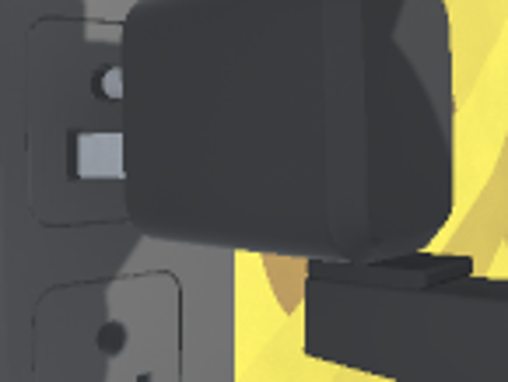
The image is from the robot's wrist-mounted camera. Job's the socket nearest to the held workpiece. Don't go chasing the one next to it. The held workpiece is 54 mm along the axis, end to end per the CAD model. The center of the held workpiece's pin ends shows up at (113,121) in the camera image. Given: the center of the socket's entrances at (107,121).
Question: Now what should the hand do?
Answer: It's lined up and straight, so push it straight in.
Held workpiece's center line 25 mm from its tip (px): (226,115)
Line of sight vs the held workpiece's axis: 37°
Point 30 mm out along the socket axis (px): (245,114)
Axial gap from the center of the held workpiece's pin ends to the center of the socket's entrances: 1.1 mm
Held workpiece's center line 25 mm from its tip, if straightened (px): (226,115)
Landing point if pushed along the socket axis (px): (109,121)
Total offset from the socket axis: 0.4 mm
